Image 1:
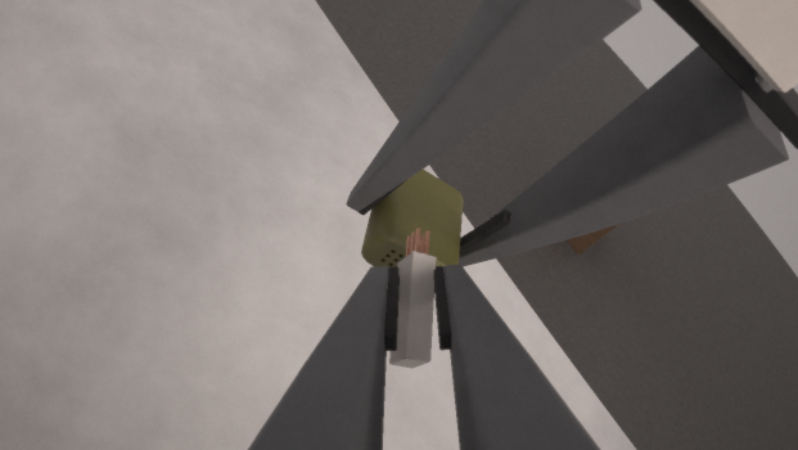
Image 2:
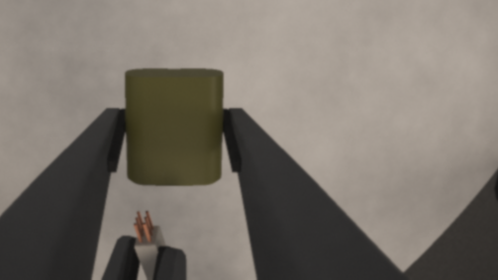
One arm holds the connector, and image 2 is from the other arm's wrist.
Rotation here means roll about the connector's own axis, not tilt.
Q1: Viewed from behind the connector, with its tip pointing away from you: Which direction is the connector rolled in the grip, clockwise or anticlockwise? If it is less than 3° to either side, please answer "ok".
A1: Clockwise
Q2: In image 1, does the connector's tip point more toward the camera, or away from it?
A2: Away
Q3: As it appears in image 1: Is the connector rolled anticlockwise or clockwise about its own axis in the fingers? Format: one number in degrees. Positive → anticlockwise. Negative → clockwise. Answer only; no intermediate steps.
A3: -28
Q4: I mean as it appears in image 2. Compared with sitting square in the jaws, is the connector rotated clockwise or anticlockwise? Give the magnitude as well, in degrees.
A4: 28° anticlockwise
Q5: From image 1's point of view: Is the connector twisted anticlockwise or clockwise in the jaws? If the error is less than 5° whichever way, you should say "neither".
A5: Clockwise
